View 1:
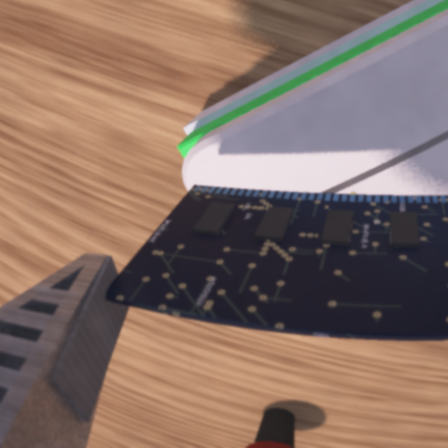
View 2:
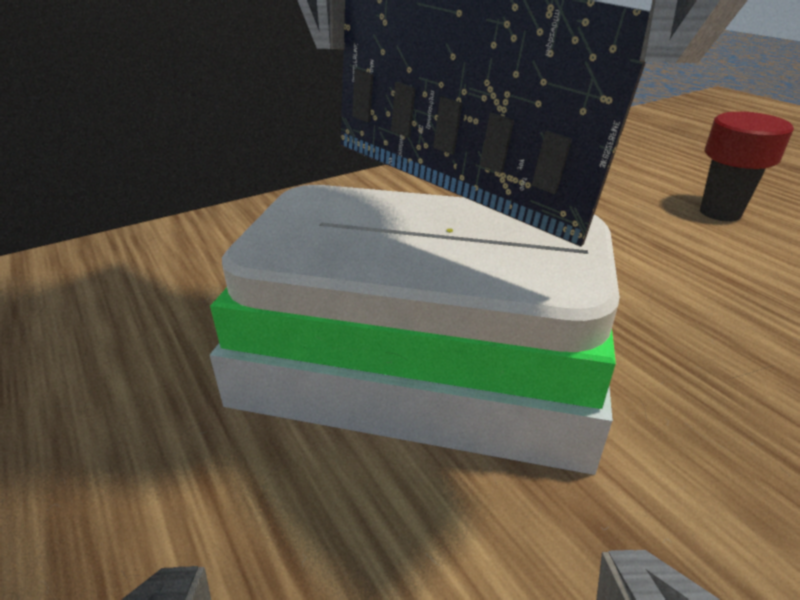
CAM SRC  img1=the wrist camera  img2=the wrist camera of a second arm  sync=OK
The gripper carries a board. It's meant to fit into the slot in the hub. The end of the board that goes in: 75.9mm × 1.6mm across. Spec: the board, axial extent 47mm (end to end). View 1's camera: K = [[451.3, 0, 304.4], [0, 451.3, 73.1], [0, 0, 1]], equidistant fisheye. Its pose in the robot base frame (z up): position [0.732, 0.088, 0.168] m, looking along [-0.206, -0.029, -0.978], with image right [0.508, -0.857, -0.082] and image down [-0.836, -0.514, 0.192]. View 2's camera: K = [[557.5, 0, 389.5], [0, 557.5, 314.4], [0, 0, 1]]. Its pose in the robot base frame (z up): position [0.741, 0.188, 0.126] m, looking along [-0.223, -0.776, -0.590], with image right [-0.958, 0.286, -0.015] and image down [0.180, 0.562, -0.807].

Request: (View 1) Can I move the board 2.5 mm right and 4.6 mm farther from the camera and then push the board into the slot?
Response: Not yet. Swing the board's rear end 5° right and 3° closer to the camera, pivoting on its leading end. Turn it 27° counterclockwise, as seen from its rear end. Then make that move, and guide it straight in.
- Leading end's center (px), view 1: (337, 195)
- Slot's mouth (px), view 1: (346, 184)
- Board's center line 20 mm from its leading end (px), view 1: (327, 241)
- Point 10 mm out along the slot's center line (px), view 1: (346, 200)
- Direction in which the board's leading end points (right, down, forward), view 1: [0.17, -0.24, 0.96]
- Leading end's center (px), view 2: (447, 189)
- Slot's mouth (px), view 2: (447, 237)
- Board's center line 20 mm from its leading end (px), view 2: (459, 110)
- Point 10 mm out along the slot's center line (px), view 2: (449, 204)
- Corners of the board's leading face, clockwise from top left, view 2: (344, 147), (348, 146), (577, 242), (574, 244)
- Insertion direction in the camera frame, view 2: [0.02, 0.81, 0.59]
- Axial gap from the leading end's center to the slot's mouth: 16.8 mm
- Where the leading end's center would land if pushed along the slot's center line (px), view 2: (444, 246)
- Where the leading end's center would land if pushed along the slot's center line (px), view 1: (338, 169)
